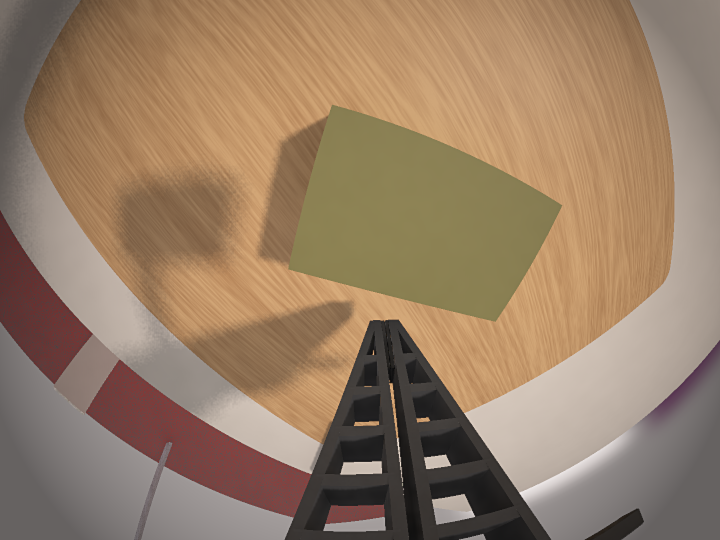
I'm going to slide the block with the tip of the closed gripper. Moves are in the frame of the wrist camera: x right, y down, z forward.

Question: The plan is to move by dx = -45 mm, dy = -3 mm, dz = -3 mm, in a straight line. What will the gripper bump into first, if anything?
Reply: Nothing

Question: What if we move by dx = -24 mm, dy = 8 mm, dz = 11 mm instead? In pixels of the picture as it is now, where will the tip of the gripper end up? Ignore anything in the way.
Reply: [329, 341]
